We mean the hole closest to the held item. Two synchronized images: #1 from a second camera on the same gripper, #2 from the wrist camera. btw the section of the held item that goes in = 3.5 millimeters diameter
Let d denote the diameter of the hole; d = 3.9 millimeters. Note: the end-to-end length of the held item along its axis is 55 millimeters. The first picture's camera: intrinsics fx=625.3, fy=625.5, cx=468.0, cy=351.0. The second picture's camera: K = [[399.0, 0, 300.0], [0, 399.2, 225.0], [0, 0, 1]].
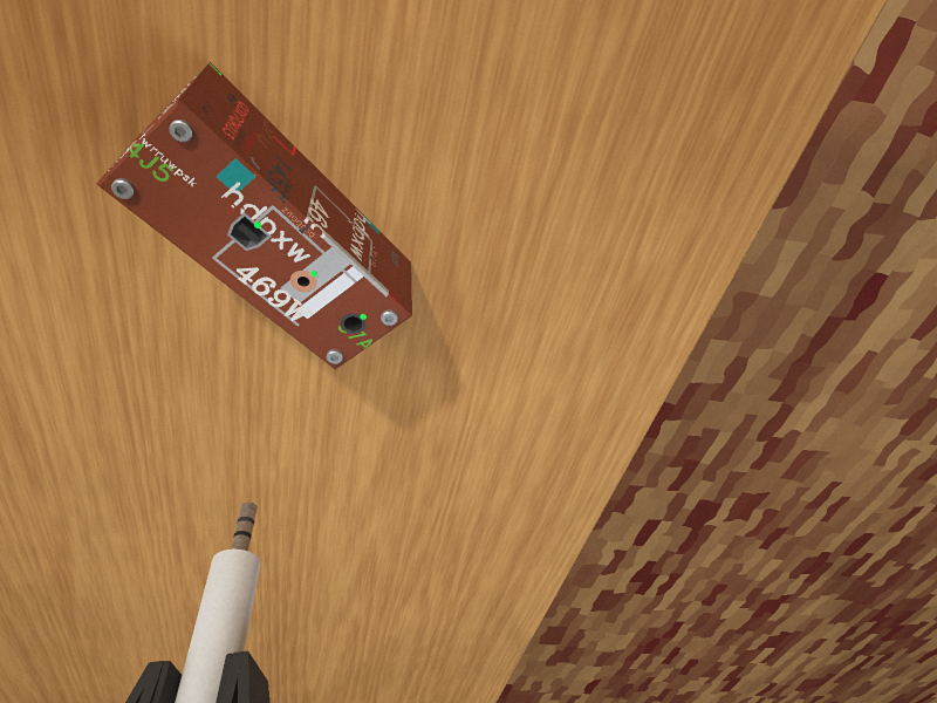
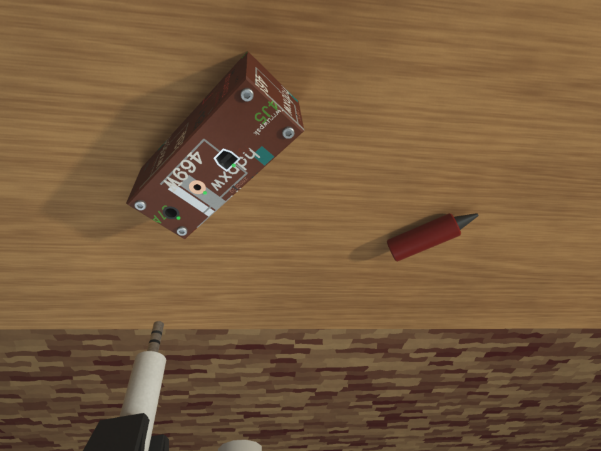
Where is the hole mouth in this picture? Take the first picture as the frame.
(303, 281)
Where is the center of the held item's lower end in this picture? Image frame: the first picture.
(249, 505)
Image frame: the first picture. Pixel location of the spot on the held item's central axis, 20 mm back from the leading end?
(230, 589)
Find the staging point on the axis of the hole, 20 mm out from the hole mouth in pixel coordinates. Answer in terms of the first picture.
(295, 318)
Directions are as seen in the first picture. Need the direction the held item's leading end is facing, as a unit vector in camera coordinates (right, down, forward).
[-0.08, -0.64, 0.77]
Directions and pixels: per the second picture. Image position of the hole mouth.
(197, 187)
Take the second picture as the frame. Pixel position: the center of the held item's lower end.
(159, 323)
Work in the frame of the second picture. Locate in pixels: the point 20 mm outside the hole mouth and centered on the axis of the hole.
(192, 211)
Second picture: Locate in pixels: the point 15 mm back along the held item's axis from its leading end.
(150, 362)
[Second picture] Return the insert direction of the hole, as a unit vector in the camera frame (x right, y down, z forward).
[-0.08, -0.64, 0.77]
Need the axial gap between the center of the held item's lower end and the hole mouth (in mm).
85.1
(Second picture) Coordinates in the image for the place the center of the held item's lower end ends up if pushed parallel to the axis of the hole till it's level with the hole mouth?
(191, 184)
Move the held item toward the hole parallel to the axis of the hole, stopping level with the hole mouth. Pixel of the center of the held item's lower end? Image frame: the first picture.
(298, 288)
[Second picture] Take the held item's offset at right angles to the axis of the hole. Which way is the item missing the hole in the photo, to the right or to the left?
It's missing it to the left.
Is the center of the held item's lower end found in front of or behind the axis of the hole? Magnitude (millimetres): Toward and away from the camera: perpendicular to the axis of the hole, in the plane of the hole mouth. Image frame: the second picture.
0.6 mm in front
